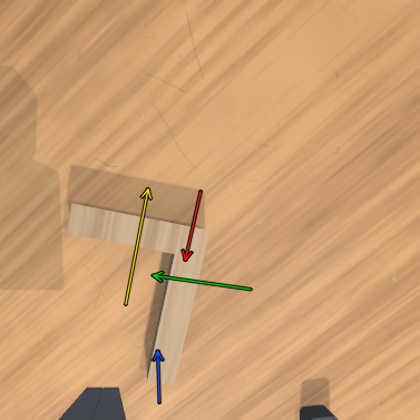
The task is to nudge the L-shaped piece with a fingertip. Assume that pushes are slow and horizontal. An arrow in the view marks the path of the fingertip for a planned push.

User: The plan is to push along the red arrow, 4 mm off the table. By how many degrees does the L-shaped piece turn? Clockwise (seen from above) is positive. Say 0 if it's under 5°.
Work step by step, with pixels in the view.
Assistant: The push goes from (200, 191) to (185, 260).
In the view, it goes mostly down.
The center of mass is at (156, 276).
The push's line passes right of the center of mass.
Pushing down, right of the center of mass, turns it clockwise.
Answer: 16
